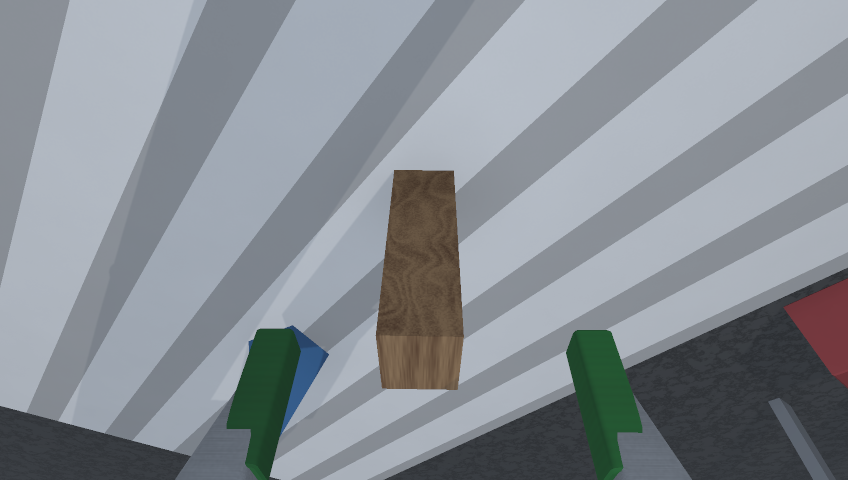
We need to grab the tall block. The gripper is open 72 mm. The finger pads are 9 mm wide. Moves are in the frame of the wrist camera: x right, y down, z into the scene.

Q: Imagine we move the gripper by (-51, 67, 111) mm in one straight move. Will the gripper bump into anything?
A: No

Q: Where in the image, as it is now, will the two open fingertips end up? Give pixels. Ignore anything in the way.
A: (259, 421) and (398, 422)
